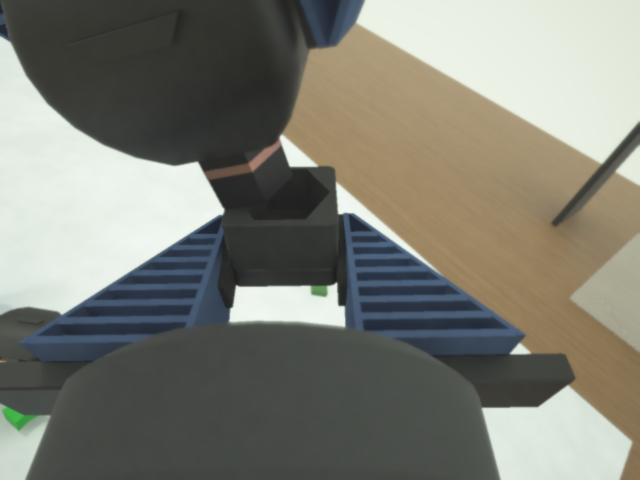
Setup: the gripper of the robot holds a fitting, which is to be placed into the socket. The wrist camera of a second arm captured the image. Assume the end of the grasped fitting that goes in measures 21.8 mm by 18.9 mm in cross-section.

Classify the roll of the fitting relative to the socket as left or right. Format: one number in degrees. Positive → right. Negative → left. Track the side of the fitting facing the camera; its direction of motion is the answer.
-5

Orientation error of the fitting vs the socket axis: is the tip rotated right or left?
right

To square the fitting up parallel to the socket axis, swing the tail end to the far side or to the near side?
near side

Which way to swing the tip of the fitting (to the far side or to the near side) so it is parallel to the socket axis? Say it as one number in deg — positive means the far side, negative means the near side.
3

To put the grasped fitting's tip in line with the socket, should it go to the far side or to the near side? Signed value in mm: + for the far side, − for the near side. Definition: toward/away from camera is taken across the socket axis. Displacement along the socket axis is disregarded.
-1.3

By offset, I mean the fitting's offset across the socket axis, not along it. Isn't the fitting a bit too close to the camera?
No
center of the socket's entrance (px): (282, 192)
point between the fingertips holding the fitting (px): (198, 56)
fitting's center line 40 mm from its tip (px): (175, 13)
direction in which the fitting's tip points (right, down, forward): [0.25, 0.71, 0.66]
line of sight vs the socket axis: 53°
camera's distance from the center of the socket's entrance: 10.3 cm
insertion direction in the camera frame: [0.01, 0.72, 0.69]
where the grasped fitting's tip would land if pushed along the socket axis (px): (254, 192)
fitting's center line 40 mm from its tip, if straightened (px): (225, 6)
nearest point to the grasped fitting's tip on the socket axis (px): (281, 184)
